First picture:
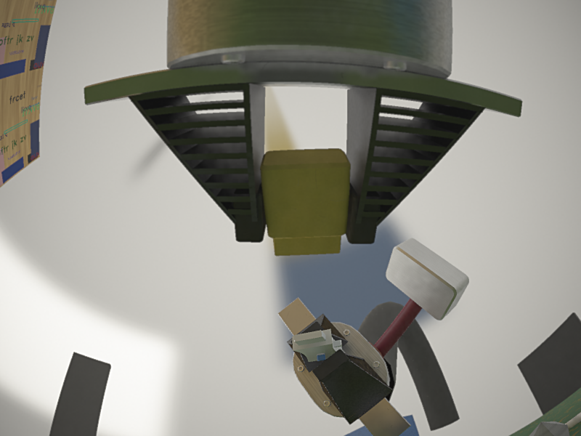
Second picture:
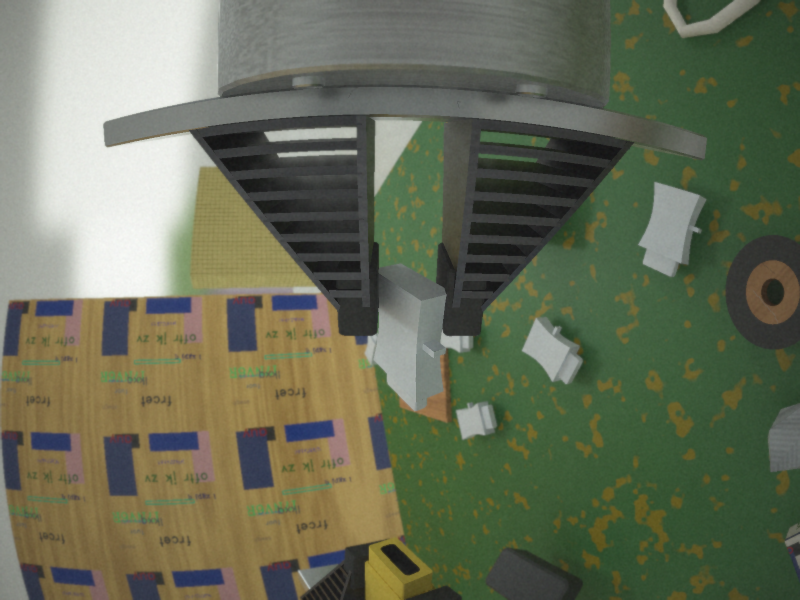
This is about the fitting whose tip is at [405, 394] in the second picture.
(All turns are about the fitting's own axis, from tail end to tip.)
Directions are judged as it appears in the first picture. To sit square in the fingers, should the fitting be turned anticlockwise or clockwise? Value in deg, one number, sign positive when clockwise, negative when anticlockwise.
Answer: -31
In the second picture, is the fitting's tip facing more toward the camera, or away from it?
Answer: away
